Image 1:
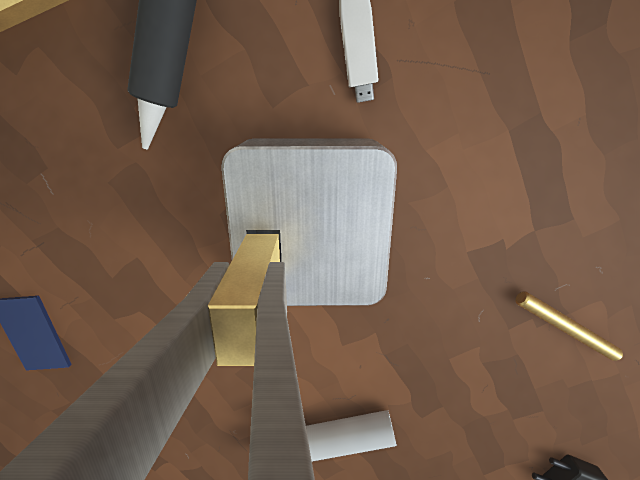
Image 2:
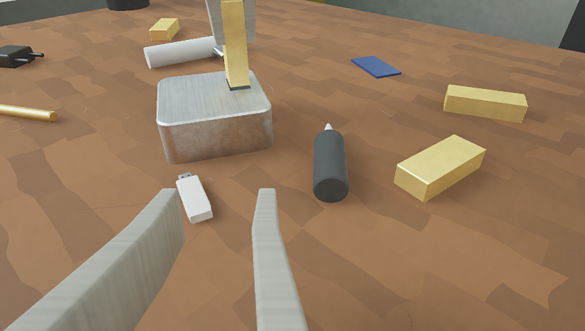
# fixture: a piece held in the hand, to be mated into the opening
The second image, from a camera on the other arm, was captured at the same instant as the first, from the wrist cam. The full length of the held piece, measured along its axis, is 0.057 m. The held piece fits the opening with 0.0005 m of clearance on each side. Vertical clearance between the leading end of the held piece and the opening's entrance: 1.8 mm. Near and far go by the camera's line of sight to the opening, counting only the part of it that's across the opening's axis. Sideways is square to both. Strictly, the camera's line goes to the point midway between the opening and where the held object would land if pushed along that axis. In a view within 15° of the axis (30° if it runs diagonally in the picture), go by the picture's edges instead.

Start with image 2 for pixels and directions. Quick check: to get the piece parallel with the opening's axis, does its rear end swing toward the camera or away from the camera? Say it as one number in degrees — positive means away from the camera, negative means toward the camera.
0

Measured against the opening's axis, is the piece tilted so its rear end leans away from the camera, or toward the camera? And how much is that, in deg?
0 deg

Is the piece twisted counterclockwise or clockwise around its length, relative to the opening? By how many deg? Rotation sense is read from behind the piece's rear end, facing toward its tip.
0 deg
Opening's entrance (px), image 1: [264, 253]
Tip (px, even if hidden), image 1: [264, 256]
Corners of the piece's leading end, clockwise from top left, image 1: [248, 234], [277, 234], [279, 276], [251, 276]
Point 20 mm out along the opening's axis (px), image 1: [257, 274]
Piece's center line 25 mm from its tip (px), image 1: [254, 284]
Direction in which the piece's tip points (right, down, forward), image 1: [0.00, -0.39, 0.92]
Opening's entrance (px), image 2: [238, 83]
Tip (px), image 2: [237, 80]
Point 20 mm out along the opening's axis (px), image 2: [235, 56]
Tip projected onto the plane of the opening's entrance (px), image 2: [238, 83]
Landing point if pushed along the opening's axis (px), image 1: [264, 254]

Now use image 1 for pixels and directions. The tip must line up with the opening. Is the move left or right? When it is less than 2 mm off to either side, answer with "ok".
ok

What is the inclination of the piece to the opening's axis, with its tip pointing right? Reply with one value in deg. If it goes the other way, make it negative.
0

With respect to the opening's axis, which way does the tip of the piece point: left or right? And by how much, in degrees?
0 deg
